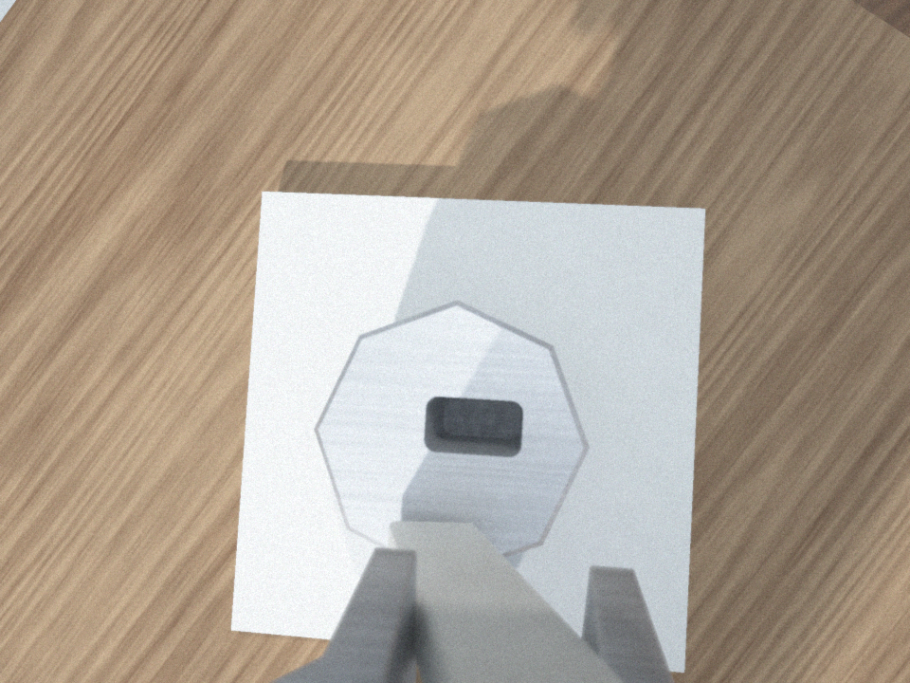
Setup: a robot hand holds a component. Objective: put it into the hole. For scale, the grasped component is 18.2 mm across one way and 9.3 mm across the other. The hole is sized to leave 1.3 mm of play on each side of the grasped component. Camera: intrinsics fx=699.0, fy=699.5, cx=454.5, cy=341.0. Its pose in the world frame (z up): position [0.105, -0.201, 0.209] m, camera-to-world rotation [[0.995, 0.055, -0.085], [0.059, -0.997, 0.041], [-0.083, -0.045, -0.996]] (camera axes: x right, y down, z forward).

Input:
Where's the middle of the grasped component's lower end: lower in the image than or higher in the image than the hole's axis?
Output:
lower
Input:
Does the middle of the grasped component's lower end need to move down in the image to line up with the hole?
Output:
no
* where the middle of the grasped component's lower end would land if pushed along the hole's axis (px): [432, 541]
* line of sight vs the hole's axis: 5°
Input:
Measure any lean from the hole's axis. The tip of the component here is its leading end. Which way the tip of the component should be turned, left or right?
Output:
It should be turned to the right.
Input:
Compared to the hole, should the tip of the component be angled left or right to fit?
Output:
Right.
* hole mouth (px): [473, 426]
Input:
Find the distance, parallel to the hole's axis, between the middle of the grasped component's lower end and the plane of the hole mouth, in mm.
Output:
Hard to tell from nearly end-on: probably 0 to 8 mm. A side view would help.
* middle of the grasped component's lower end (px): [431, 544]
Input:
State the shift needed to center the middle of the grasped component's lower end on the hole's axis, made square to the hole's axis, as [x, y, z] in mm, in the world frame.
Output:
[7.1, 24.6, 0.0]
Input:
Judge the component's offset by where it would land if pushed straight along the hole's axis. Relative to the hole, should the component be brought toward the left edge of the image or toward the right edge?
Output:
It should be brought toward the right edge.
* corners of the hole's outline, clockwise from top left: [426, 395], [524, 401], [520, 458], [423, 451]
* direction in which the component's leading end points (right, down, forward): [-0.17, 0.05, 0.98]
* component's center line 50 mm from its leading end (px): [482, 631]
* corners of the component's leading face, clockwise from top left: [389, 520], [475, 523], [473, 568], [386, 566]
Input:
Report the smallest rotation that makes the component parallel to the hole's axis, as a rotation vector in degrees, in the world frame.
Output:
[1, -15, 0]
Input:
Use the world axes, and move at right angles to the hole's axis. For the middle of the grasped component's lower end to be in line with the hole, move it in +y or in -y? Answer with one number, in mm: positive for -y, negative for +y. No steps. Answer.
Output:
-25
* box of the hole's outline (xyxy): [423, 395, 524, 458]
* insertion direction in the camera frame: [0.08, 0.05, 1.00]
